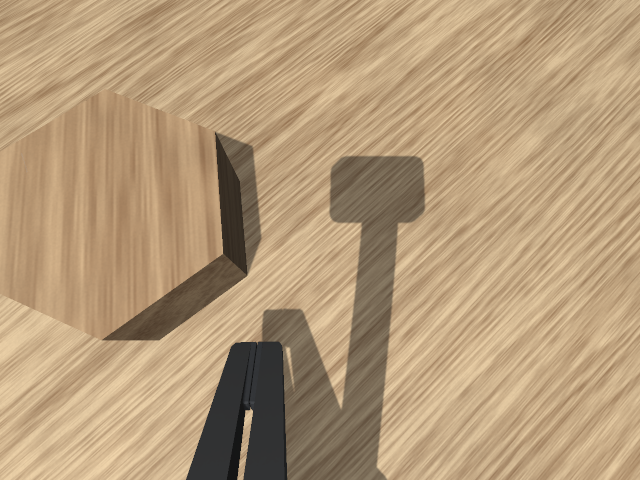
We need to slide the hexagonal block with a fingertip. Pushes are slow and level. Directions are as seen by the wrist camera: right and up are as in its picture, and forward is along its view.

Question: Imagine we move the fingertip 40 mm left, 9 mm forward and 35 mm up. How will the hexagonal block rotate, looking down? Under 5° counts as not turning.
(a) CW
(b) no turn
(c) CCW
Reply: b

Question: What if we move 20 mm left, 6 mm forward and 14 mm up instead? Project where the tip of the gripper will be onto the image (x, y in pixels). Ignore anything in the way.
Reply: (199, 297)
